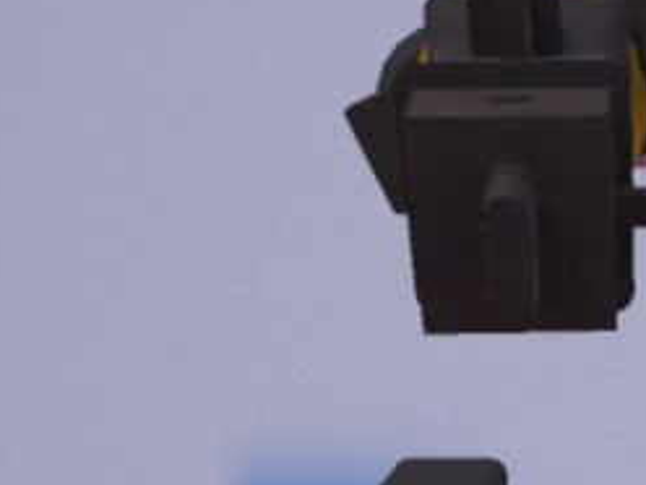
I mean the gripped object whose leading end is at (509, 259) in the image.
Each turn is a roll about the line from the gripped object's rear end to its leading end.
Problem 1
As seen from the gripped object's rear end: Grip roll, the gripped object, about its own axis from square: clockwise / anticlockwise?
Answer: anticlockwise

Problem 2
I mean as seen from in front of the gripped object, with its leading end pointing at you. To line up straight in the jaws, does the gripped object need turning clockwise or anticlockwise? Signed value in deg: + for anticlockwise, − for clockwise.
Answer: 25
